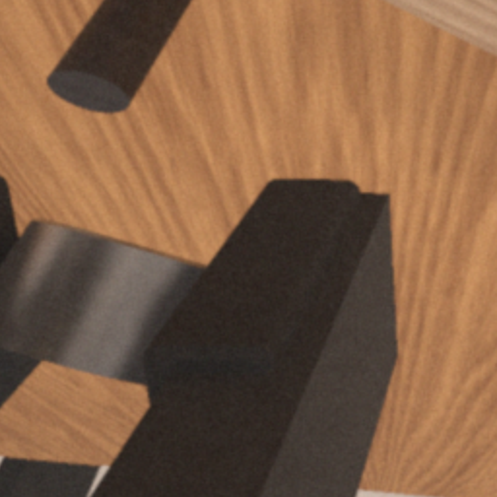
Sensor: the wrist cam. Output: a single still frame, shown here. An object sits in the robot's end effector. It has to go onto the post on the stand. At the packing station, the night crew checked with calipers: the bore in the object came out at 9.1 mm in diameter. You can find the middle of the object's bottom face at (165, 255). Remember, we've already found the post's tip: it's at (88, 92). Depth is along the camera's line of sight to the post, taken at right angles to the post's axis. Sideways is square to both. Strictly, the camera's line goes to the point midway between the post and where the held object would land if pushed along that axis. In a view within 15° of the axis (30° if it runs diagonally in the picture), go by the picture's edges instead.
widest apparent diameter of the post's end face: 87 px
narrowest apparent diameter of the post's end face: 35 px
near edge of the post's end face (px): (95, 75)
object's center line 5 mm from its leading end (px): (133, 318)
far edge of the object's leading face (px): (156, 254)
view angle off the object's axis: 89°
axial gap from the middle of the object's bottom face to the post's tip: 18 mm
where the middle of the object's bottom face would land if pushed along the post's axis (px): (245, 84)
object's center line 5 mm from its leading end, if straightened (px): (136, 317)
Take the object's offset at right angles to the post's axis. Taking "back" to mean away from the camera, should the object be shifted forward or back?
back
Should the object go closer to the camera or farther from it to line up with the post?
Farther
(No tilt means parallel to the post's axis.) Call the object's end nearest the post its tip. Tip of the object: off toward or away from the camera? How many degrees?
Toward, 16°
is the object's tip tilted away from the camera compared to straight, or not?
no
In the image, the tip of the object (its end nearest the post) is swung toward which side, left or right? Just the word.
right
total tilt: 16°
